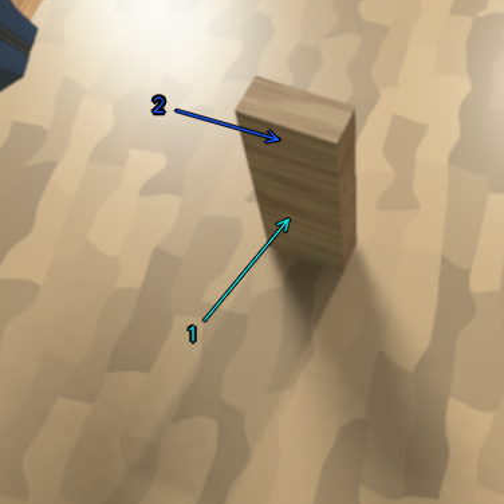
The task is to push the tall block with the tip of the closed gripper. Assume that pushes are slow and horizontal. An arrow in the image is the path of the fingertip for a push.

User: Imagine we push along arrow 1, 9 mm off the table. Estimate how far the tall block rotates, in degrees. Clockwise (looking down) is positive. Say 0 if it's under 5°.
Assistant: 59
